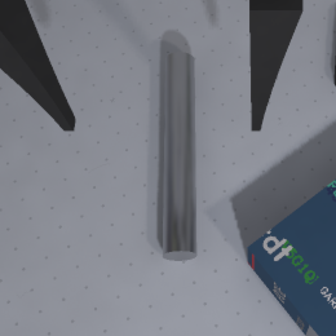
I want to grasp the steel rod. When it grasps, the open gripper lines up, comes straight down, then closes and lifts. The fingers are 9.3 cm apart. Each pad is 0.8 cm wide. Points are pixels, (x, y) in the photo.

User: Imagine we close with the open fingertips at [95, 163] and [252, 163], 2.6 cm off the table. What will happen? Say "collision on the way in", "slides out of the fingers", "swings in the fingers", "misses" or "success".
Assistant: misses
